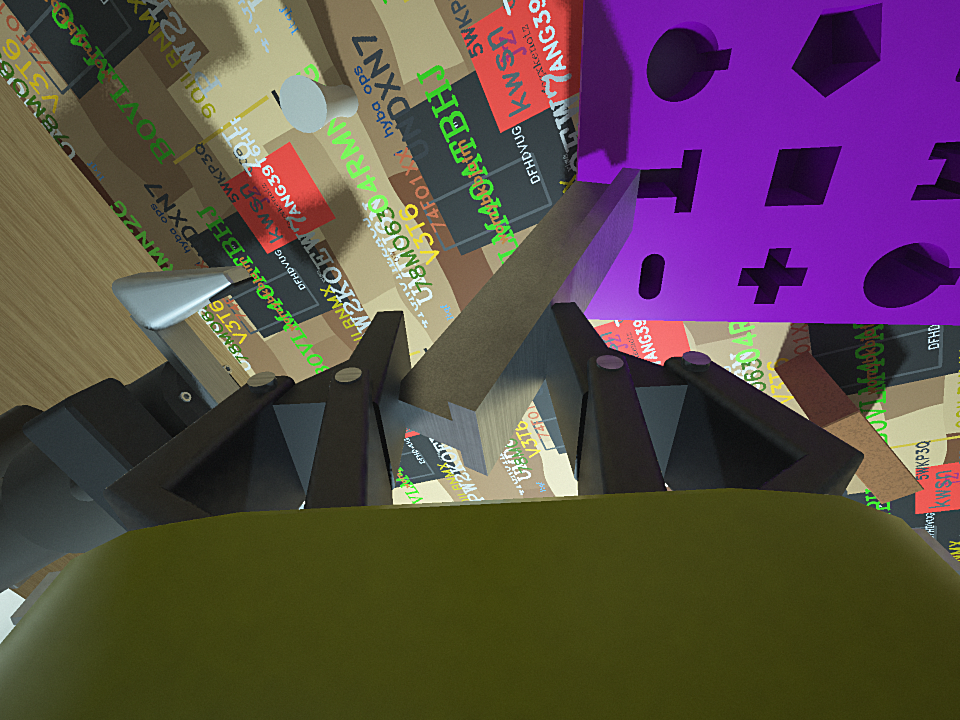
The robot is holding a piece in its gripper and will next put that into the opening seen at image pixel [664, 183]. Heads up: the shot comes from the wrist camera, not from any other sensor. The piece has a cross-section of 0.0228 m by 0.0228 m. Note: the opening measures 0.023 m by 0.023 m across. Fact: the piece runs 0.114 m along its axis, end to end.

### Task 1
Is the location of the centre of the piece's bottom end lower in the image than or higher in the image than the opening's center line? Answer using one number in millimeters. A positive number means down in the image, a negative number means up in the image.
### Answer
2.4
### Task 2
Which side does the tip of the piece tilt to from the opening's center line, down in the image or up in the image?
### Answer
up
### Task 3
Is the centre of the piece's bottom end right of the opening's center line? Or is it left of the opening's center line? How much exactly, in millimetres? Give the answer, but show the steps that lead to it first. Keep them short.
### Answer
Tip at (604, 197), opening at (664, 183)
Gap along the axis ≈ 18.8 mm
Pushed straight in, it lands at (602, 187)
Its miss has a component of 61.7 px left
Scale that way ≈ 2.61 px/mm
Offset = 61.7 / 2.61 = 23.6 mm
So: left, 23.6 mm
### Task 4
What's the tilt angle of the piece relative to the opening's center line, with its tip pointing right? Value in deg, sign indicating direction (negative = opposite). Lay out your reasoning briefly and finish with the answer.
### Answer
Tip at (604, 197)
50 mm back along its center line: (552, 269)
If it were straight, that would be at (615, 238)
The difference has a component of 58.2 px left
At about 3.57 px/mm, that's 58.2 / 3.57 = 16.3 mm
Its back end leans asin(16.3 / 50) = 19° that way, so its tip points right
So: 19
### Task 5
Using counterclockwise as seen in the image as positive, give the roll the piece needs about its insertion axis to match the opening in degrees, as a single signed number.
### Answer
2
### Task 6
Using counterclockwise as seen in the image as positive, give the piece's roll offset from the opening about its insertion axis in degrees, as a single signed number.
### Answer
-2
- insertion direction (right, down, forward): [0.18, -0.53, 0.83]
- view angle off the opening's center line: 15°
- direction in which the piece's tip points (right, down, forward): [0.48, -0.65, 0.58]
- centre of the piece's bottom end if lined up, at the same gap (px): (673, 193)
